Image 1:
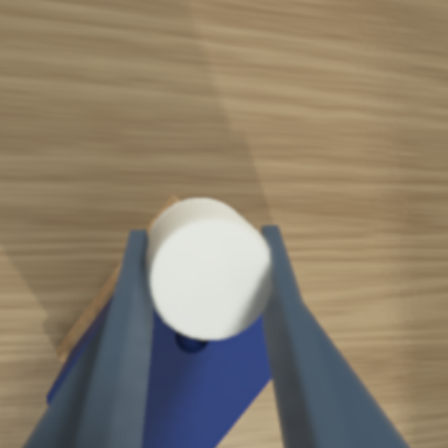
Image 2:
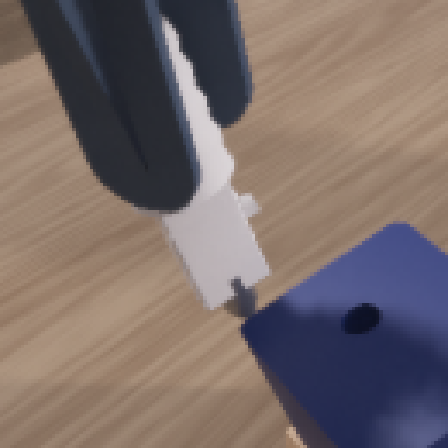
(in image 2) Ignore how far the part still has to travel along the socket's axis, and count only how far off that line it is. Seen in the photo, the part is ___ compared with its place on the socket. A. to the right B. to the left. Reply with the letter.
B

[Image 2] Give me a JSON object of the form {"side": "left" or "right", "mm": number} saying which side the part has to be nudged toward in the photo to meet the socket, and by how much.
{"side": "right", "mm": 16.8}

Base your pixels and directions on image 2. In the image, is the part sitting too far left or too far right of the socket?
Left

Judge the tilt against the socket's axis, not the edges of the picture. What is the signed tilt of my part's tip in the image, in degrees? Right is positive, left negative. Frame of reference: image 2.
-2°

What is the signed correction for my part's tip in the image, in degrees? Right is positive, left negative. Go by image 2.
2°

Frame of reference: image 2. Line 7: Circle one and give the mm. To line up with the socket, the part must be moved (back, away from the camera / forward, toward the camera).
Forward, toward the camera, 14.4 mm

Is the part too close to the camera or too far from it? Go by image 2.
Too far

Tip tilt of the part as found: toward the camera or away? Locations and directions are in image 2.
As found, the tip is tilted 4° toward the camera.

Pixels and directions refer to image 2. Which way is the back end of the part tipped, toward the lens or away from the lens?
Away from the lens

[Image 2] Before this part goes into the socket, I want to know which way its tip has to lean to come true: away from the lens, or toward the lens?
Away from the lens
